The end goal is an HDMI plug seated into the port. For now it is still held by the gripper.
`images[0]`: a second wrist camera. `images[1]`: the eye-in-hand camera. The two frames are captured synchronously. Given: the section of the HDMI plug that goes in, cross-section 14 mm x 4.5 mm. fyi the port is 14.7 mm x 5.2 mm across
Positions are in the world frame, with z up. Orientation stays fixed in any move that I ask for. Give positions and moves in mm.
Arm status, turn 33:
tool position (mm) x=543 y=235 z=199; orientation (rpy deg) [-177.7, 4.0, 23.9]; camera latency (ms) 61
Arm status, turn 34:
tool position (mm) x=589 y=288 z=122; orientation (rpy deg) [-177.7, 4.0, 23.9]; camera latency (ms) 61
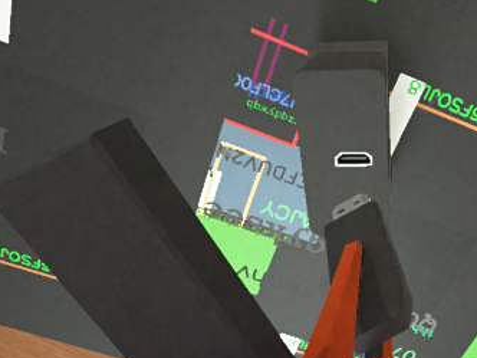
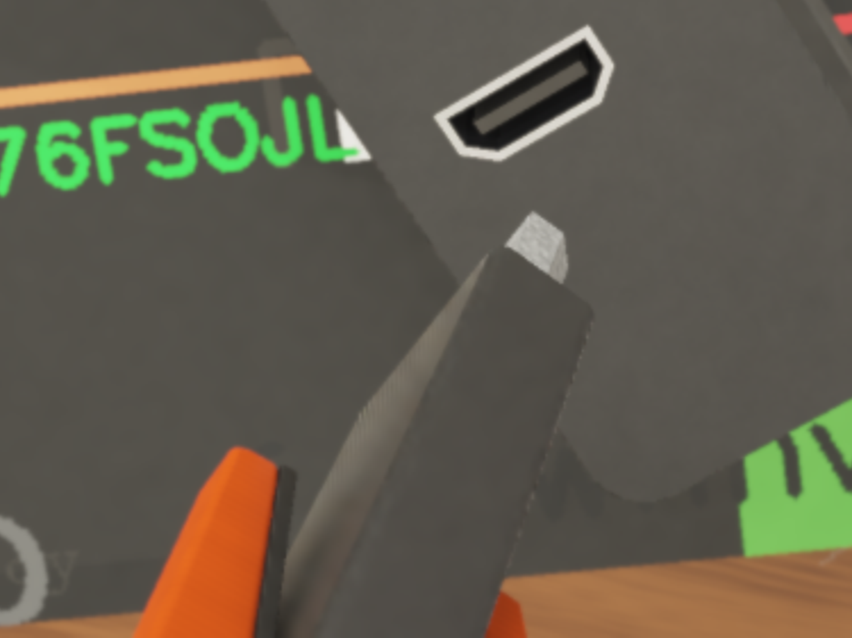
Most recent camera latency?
61 ms

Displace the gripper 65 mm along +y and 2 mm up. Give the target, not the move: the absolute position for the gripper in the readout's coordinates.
x=589 y=353 z=124
